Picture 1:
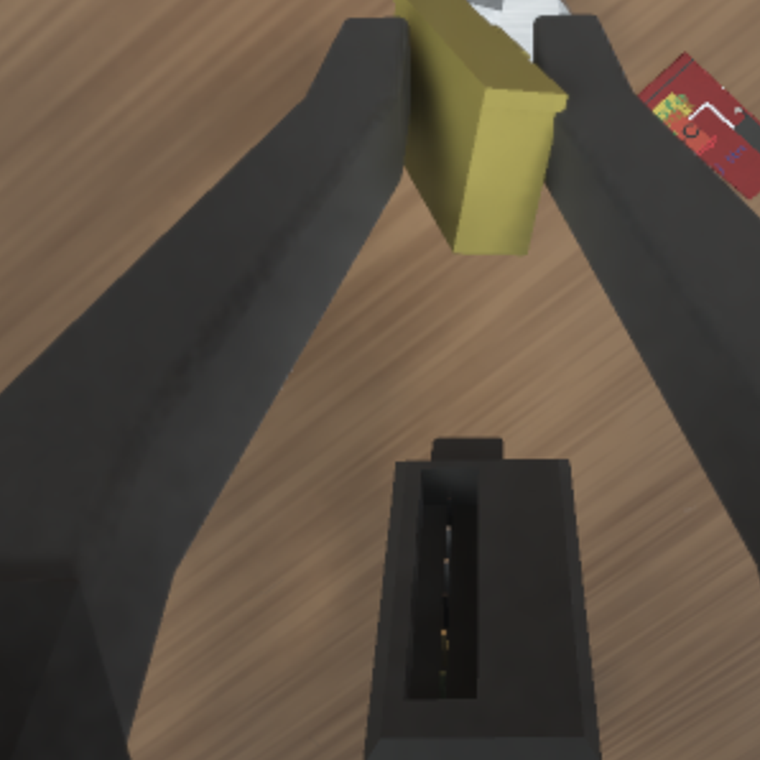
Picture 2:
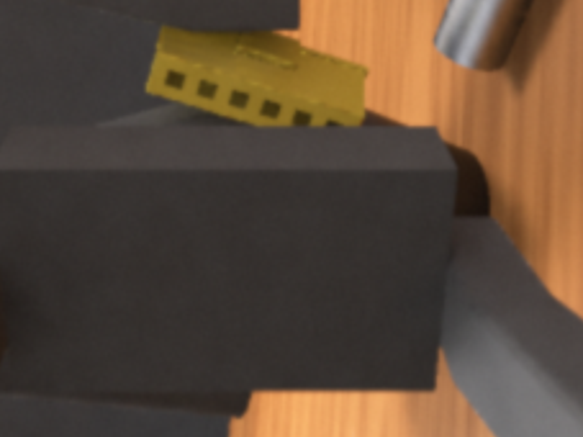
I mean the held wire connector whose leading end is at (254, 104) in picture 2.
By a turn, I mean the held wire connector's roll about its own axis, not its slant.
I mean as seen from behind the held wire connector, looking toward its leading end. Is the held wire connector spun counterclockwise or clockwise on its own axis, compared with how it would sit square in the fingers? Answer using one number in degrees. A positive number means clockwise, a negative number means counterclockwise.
-18
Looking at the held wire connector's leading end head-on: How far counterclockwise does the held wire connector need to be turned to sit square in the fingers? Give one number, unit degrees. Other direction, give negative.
18
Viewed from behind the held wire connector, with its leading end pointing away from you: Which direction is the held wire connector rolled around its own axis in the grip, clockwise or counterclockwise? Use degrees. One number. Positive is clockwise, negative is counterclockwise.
-18
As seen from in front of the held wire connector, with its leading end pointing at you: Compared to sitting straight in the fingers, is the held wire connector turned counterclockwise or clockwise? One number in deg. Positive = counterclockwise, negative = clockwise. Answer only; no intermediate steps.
-18
